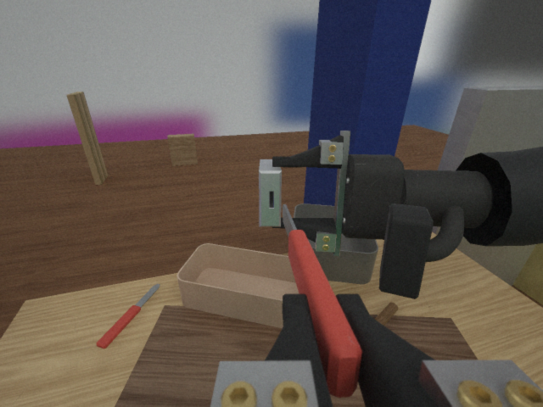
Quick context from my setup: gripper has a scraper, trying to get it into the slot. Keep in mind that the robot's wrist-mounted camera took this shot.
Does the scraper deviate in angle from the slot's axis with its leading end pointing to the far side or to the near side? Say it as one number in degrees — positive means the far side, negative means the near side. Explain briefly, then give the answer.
If it were straight, the scraper would be seen about 18° from end-on
It's seen about 20° from end-on
Its rear end leans 20 - 18 = 2° to the far side, so its leading end points to the near side
Final answer: -2

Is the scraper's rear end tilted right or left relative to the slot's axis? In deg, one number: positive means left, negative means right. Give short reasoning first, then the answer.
Leading end at (283, 209)
50 mm back along its center line: (294, 238)
If it were straight, that would be at (289, 237)
The difference has a component of 4.7 px right
At about 1.83 px/mm, that's 4.7 / 1.83 = 2.6 mm
Its rear end leans asin(2.6 / 50) = 3° that way, so its leading end points left
Final answer: -3

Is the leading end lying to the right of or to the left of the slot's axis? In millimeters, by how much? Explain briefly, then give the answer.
Leading end at (283, 209), slot at (271, 199)
Gap along the axis ≈ 28.0 mm
Pushed straight in, it lands at (280, 199)
Its miss has a component of 9.3 px right
Scale that way ≈ 1.21 px/mm
Offset = 9.3 / 1.21 = 7.7 mm
Final answer: 7.7 mm right

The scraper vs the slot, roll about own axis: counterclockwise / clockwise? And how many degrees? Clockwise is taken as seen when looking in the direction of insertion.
0°
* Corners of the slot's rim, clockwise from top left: (269, 191), (273, 191), (273, 208), (269, 208)
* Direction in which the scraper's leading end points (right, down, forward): [-0.08, -0.30, 0.95]
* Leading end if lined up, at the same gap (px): (272, 210)
